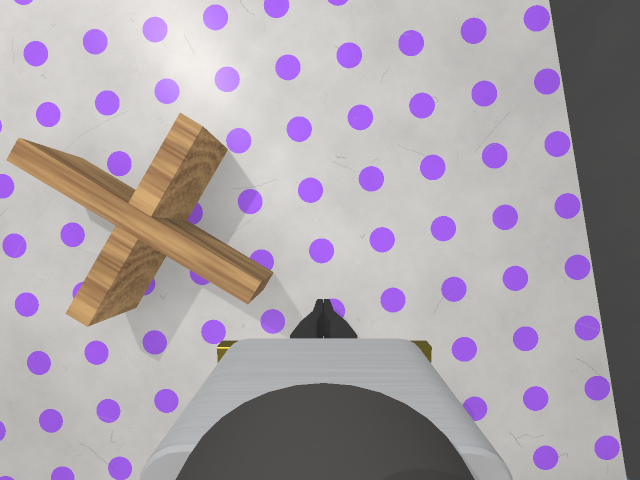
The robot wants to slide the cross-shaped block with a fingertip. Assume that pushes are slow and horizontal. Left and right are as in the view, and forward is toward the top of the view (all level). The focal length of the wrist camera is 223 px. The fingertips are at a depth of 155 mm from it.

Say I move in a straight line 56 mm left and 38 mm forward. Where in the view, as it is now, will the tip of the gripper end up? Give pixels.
(242, 259)

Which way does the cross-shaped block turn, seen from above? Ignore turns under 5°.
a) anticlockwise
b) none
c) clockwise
b

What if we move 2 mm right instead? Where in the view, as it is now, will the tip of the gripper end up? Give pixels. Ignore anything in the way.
(325, 314)
